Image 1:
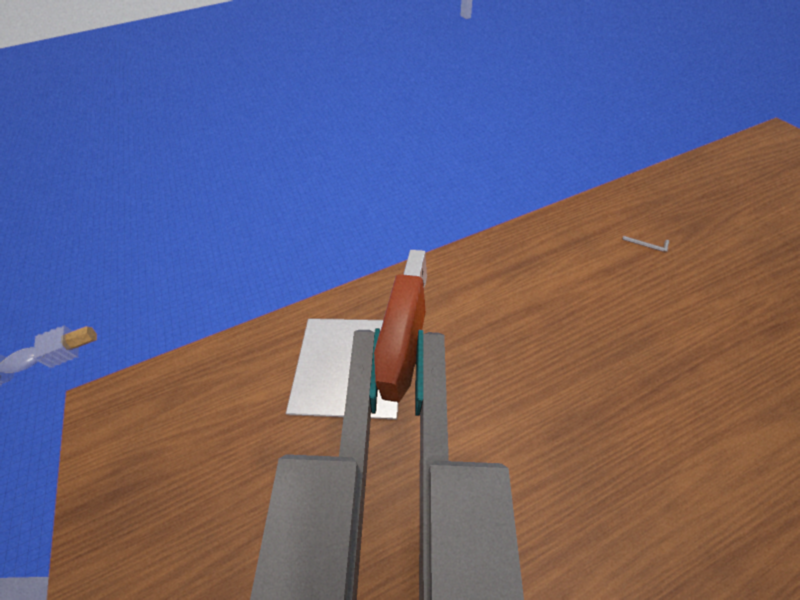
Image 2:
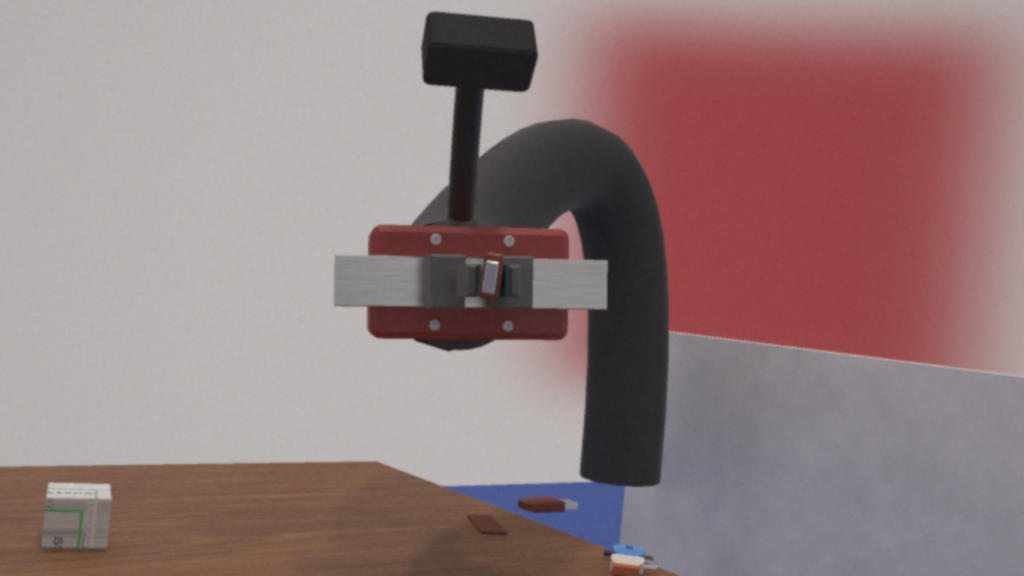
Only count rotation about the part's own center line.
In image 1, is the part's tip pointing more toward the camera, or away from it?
away

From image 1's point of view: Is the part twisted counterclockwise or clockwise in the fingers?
counterclockwise
